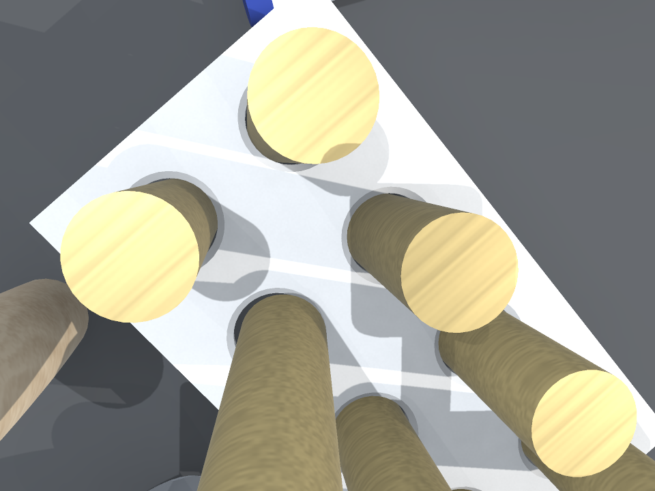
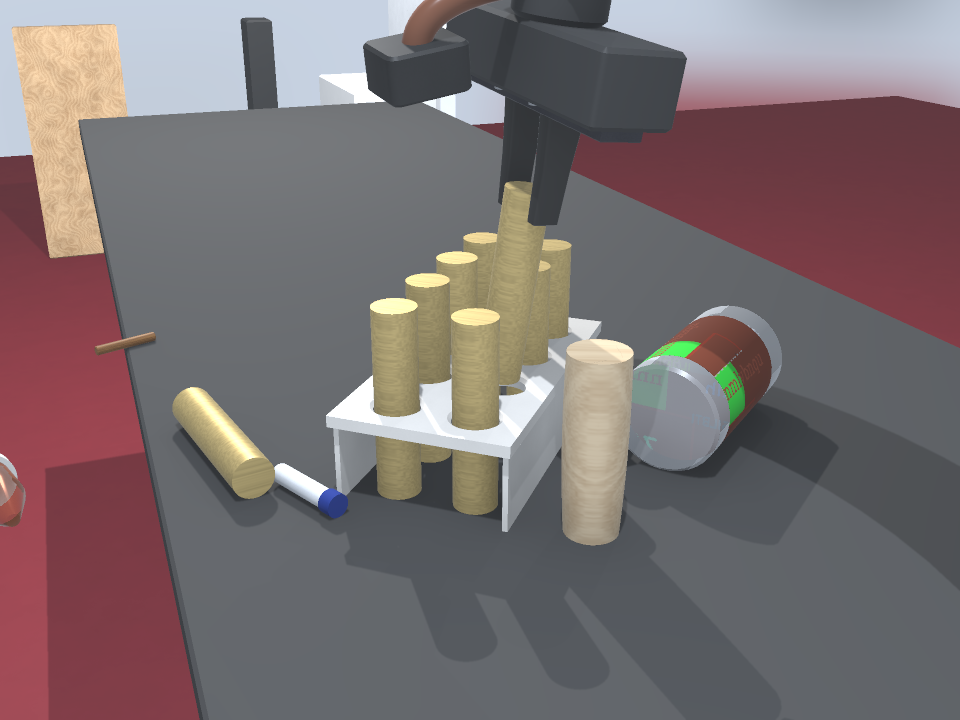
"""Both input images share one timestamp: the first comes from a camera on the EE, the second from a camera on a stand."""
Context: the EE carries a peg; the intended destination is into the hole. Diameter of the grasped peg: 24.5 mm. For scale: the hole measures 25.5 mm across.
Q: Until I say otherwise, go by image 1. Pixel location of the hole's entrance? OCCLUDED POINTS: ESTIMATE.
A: (277, 336)
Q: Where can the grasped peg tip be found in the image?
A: (283, 335)
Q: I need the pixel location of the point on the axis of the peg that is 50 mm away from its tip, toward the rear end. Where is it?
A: (275, 434)
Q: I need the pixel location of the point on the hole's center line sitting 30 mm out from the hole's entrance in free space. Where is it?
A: (283, 374)
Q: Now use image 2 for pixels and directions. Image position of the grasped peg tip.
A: (498, 374)
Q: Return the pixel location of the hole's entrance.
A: (503, 384)
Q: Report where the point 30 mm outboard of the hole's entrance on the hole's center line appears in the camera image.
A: (503, 334)
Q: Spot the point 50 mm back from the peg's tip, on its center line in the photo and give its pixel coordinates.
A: (511, 291)
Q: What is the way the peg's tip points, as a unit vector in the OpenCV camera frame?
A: [-0.14, 0.90, 0.42]
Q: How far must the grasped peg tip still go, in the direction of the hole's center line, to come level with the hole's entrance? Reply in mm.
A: 6 mm
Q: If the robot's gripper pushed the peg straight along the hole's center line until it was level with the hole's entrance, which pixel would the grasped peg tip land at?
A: (498, 384)
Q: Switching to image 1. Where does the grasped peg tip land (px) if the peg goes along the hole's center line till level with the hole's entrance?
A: (282, 329)
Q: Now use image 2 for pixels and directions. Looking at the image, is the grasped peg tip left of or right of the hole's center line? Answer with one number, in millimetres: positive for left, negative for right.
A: 3
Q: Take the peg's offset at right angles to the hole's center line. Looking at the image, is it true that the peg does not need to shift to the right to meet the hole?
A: No
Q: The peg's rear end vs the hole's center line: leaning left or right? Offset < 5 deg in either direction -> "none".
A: right
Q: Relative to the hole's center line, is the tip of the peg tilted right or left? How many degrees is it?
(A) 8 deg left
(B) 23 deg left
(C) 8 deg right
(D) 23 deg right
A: A
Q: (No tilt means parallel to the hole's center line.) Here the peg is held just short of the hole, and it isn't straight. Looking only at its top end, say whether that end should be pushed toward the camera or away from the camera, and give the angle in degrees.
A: Away from the camera, 2°
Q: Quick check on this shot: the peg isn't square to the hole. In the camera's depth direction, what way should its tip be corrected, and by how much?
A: Toward the camera, 2°
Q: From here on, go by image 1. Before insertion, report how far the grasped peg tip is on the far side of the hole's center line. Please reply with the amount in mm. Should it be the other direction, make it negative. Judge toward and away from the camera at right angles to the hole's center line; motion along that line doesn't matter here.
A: -2
